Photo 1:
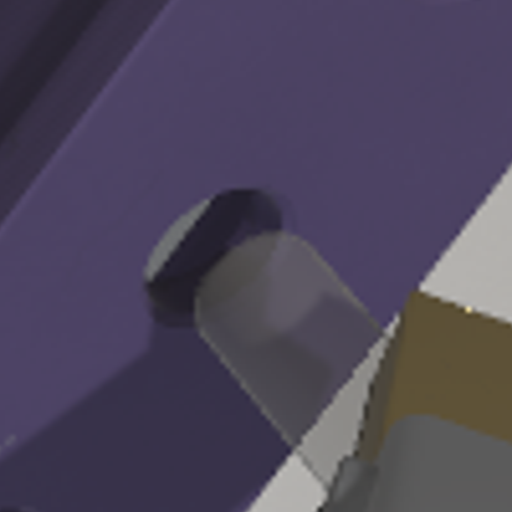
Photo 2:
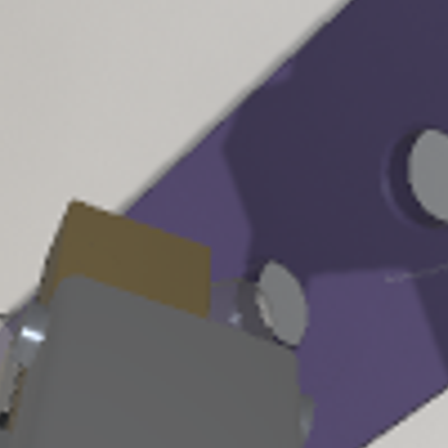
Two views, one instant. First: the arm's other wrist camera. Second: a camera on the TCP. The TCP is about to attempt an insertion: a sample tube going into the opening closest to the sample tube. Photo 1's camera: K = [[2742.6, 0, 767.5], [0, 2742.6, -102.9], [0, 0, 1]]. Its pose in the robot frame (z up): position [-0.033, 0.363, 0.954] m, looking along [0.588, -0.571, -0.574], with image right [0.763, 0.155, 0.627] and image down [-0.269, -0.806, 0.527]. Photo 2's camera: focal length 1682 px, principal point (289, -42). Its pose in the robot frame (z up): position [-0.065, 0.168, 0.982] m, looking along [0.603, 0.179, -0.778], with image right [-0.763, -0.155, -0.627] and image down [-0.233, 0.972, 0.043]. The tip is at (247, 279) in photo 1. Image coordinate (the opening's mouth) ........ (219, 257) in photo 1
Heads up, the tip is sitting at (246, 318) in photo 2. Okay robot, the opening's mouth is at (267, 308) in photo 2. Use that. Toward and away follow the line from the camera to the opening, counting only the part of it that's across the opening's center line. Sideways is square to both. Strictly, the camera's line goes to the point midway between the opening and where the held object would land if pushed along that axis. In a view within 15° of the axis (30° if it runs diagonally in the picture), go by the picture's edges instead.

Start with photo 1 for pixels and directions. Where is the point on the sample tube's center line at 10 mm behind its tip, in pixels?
(335, 385)

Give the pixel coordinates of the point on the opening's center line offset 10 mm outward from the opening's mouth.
(302, 354)

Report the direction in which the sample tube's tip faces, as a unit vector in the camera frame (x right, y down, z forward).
[-0.64, -0.58, 0.50]

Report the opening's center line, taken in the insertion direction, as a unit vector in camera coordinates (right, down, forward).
[-0.63, -0.53, 0.57]

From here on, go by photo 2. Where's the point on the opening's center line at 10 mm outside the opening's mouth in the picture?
(205, 328)

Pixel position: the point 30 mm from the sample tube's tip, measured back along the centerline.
(36, 356)

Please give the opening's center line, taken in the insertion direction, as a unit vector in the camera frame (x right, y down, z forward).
[0.63, -0.04, 0.78]

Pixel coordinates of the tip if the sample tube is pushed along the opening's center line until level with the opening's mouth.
(265, 312)

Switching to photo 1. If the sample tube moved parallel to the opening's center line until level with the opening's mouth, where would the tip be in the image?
(222, 250)

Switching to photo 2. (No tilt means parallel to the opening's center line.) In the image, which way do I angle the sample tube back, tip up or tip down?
Tip up

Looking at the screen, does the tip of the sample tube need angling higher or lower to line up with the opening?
Higher

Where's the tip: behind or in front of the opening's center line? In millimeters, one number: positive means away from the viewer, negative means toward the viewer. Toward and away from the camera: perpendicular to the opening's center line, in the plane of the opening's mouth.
+0.5

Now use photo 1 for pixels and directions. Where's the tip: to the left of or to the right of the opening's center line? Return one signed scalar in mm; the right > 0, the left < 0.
+0.4
